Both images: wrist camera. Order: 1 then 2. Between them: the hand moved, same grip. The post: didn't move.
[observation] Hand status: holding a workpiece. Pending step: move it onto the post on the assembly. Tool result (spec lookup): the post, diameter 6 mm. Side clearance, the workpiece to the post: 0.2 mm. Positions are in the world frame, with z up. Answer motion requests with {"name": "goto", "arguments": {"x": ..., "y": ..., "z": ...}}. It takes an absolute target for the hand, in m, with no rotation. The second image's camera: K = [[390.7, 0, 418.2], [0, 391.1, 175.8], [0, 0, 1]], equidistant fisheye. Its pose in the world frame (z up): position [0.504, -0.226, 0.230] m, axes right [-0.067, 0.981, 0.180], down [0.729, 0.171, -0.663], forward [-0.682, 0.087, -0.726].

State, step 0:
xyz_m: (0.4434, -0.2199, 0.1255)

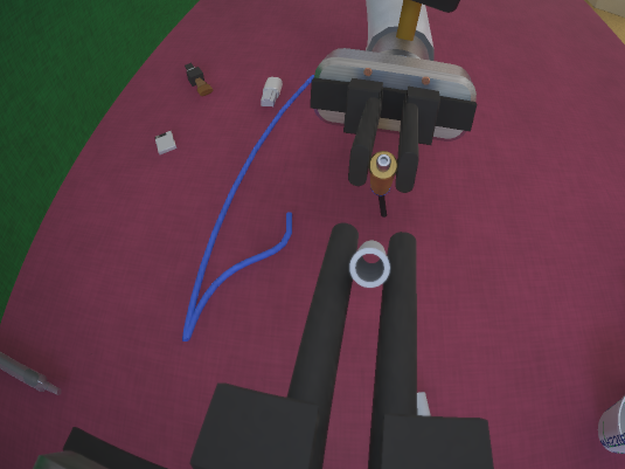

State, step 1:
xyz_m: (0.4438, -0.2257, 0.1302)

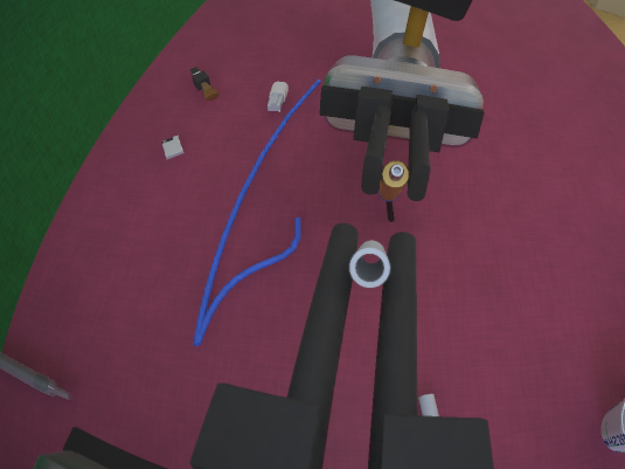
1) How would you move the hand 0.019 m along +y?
{"name": "goto", "arguments": {"x": 0.4438, "y": -0.2067, "z": 0.1302}}
